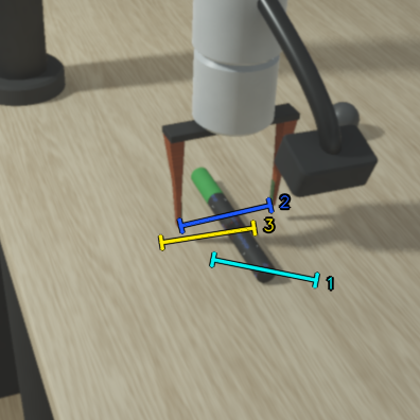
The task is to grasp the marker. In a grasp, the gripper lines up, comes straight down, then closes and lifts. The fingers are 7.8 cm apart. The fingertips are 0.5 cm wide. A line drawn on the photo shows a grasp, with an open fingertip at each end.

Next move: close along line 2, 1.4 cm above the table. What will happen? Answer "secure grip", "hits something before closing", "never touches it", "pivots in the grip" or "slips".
slips
